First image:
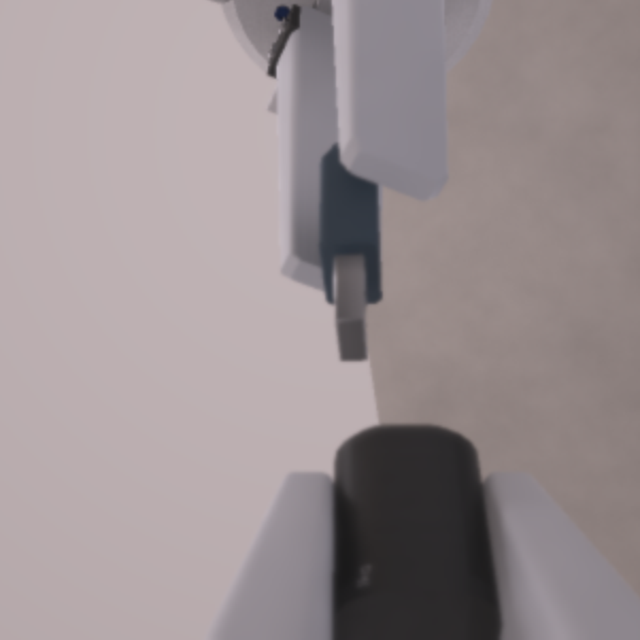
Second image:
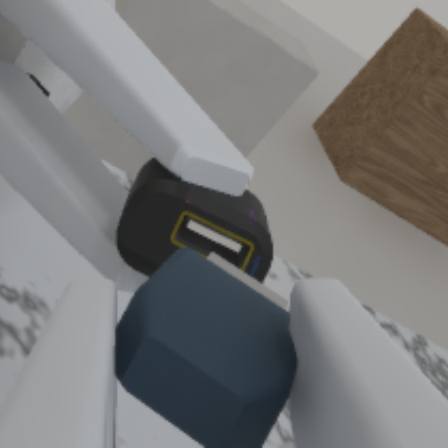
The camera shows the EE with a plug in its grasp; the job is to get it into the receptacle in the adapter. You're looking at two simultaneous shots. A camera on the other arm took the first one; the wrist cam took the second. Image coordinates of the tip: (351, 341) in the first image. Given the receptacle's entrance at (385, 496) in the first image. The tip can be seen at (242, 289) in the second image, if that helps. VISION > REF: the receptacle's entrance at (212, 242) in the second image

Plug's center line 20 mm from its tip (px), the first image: (351, 236)
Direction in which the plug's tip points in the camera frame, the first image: [0.00, 0.71, -0.70]
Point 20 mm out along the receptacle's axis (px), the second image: (213, 287)
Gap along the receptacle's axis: 27.6 mm
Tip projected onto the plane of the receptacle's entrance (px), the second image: (235, 227)
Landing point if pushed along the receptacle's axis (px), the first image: (352, 508)
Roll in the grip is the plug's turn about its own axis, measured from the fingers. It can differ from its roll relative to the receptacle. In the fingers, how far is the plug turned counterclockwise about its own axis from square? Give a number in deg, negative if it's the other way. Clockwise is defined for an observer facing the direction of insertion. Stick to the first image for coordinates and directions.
-29
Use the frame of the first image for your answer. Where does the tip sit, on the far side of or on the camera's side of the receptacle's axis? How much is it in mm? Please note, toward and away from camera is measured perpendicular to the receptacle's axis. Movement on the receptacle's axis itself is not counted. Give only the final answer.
2.3 mm to the far side
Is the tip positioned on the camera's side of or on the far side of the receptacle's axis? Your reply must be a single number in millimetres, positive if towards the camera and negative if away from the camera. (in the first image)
-2.3
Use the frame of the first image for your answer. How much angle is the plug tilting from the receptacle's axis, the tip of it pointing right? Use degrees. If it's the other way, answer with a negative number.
0
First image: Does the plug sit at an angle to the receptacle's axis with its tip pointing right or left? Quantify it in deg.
0°
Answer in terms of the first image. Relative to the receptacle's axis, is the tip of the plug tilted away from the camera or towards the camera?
Away
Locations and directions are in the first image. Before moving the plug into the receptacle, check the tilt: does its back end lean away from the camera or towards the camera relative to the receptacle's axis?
Towards
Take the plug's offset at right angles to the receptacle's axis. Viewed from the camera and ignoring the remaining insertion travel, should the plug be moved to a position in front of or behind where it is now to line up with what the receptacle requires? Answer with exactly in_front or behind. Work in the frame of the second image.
behind
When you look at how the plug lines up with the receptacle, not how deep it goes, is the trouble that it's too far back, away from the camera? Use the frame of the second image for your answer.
No
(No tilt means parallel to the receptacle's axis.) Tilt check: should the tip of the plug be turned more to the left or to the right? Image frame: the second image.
left
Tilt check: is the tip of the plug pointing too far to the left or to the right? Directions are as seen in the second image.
right
